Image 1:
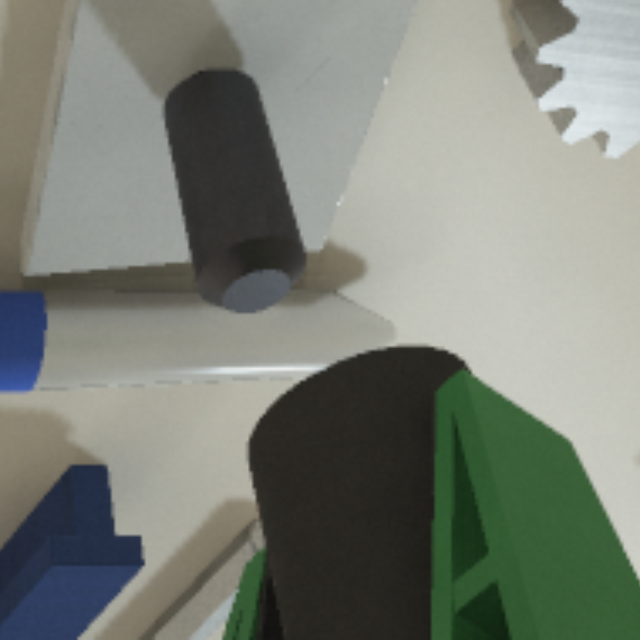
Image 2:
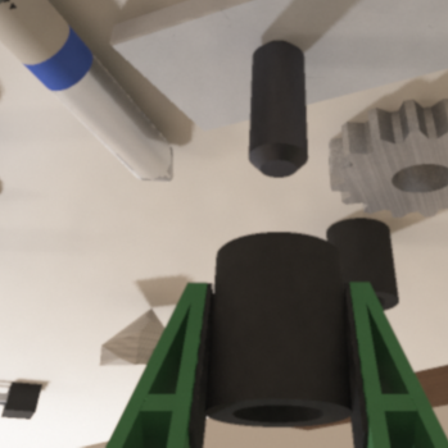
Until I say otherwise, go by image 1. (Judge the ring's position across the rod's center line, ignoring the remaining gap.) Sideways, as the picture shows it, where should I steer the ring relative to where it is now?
Further left

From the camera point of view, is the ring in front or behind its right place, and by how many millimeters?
Behind, 6.7 mm
